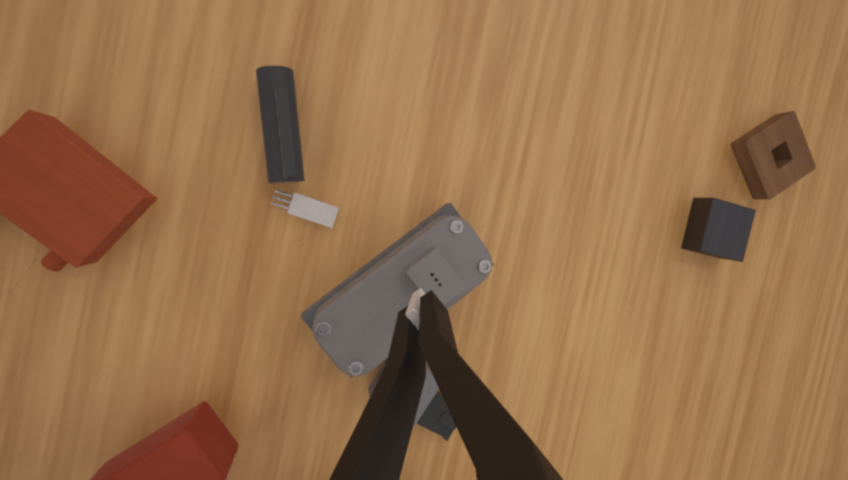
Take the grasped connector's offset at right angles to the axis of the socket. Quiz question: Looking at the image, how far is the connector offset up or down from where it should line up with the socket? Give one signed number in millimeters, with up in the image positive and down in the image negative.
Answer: -3.6 mm
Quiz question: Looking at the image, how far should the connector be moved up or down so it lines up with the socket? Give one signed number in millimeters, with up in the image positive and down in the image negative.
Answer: +3.6 mm
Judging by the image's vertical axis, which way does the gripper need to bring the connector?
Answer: Up
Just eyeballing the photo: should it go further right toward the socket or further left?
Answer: It should go further right.
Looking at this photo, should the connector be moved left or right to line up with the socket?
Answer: It should be moved right.
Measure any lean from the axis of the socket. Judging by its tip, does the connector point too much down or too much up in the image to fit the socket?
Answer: up
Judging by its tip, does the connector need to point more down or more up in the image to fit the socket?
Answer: down
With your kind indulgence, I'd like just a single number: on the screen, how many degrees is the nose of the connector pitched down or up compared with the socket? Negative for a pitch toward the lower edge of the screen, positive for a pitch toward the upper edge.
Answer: +9°
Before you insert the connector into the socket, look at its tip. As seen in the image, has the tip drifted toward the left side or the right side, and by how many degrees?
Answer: The right side, 17 degrees
